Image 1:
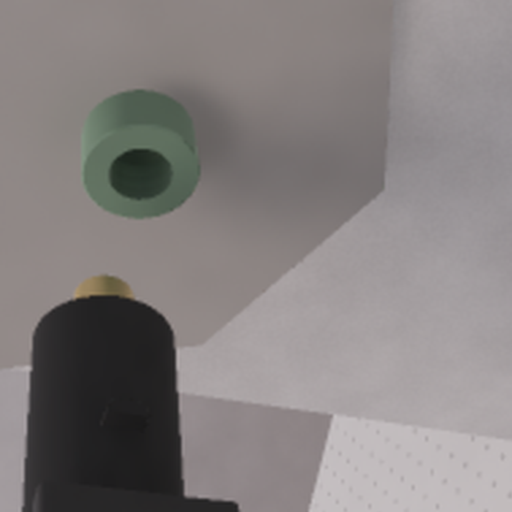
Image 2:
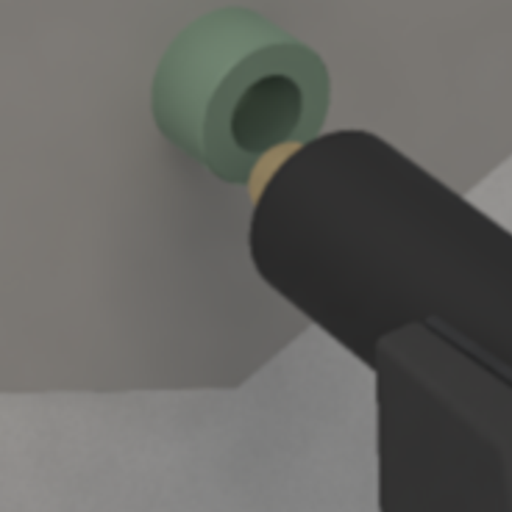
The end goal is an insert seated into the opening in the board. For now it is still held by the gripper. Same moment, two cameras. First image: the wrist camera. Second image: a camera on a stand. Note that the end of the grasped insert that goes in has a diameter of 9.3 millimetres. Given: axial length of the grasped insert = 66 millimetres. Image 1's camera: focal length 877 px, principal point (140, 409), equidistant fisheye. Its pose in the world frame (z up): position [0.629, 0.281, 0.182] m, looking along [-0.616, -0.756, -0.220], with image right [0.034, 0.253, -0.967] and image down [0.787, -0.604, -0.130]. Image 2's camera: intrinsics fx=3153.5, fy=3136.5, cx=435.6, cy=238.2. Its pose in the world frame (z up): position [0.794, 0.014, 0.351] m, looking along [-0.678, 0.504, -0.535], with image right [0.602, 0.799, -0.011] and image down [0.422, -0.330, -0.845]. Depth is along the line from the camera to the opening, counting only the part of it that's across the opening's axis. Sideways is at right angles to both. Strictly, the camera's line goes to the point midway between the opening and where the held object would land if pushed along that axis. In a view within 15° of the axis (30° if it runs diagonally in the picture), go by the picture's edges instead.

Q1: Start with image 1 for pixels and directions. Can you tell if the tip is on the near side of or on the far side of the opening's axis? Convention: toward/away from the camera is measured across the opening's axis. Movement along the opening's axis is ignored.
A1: far side
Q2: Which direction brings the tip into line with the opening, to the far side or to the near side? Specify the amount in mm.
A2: near side, 9 mm
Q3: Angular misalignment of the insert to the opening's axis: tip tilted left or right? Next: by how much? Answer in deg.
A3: right, 1°
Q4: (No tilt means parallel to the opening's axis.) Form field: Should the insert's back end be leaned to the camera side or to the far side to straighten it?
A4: The back end should be leaned 2° to the camera side.
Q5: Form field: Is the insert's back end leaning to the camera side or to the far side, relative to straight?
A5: The back end leans 2° to the far side.
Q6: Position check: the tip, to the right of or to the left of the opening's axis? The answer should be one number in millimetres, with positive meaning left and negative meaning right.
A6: 7
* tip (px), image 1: (103, 295)
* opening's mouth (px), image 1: (140, 174)
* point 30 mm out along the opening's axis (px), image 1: (147, 302)
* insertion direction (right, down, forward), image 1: [-0.03, -0.79, 0.62]
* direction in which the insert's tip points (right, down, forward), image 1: [-0.02, -0.81, 0.59]
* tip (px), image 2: (281, 177)
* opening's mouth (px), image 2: (266, 114)
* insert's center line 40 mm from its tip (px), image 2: (480, 332)
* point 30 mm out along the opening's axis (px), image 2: (412, 215)
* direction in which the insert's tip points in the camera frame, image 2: [-0.57, -0.43, 0.70]
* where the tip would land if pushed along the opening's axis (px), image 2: (192, 113)
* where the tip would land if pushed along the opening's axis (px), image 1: (103, 219)
